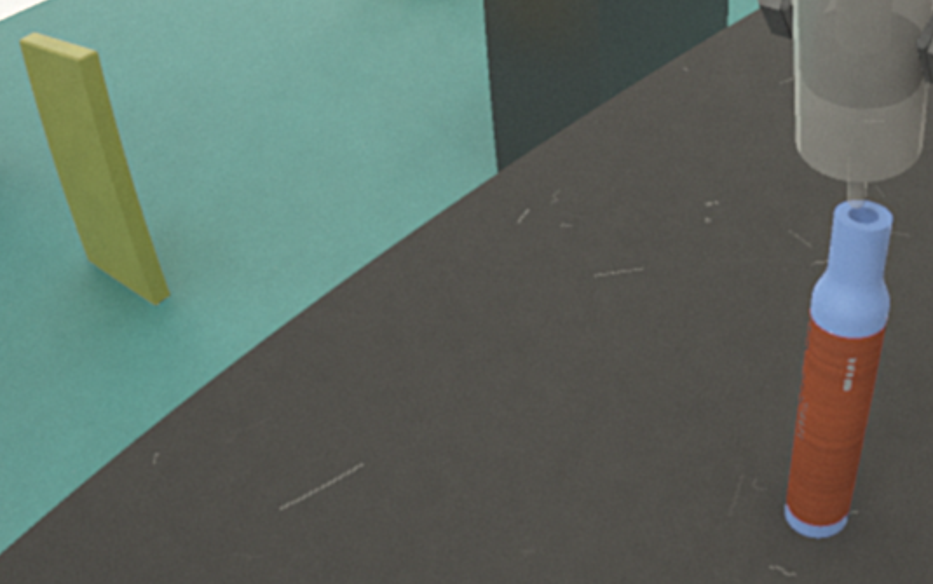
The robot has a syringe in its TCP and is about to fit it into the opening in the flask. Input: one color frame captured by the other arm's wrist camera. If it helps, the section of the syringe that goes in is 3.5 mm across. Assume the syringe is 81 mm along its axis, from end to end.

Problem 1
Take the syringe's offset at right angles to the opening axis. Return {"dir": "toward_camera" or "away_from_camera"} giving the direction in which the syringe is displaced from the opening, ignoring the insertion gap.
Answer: {"dir": "toward_camera"}
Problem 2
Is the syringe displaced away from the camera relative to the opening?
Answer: No
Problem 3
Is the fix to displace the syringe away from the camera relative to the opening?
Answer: Yes
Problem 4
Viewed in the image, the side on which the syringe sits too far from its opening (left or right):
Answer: Left
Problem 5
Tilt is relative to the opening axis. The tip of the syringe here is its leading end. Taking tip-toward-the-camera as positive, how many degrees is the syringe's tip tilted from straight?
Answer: -14 degrees
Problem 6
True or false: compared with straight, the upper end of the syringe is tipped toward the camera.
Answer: True
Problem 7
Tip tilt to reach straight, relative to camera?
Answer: 14° toward the camera.
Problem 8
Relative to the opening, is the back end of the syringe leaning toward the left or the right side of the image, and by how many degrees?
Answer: Toward the left side, 4 degrees
